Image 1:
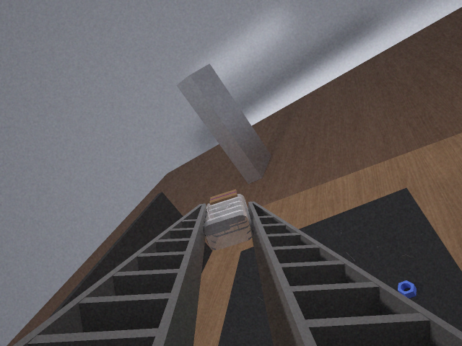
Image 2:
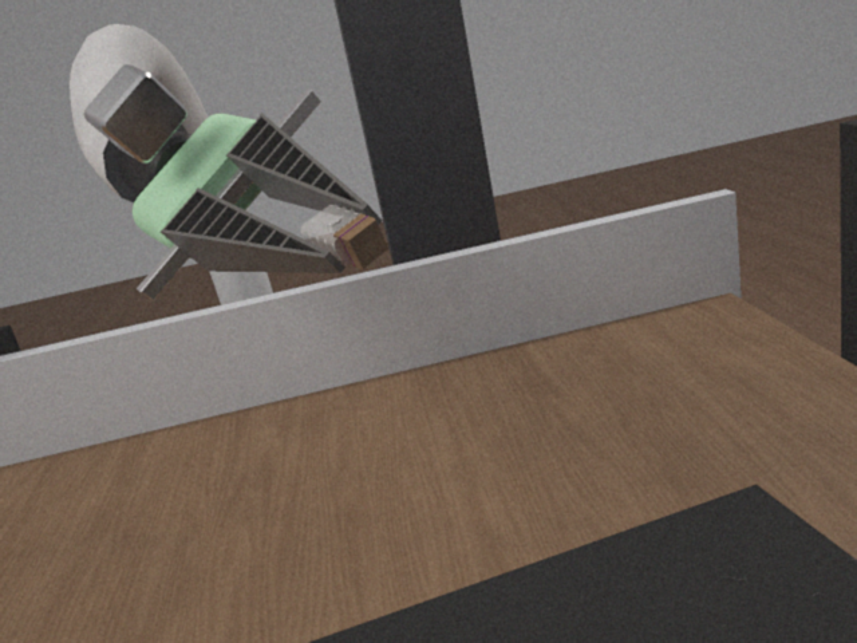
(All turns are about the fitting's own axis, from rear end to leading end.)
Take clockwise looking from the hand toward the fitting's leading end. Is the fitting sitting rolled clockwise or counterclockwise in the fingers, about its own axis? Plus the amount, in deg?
counterclockwise, 16 degrees

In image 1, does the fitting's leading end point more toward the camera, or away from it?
away

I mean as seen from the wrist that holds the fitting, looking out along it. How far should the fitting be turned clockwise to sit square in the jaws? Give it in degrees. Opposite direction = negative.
16

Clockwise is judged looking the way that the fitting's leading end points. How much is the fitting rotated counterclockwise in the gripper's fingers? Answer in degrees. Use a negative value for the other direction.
16
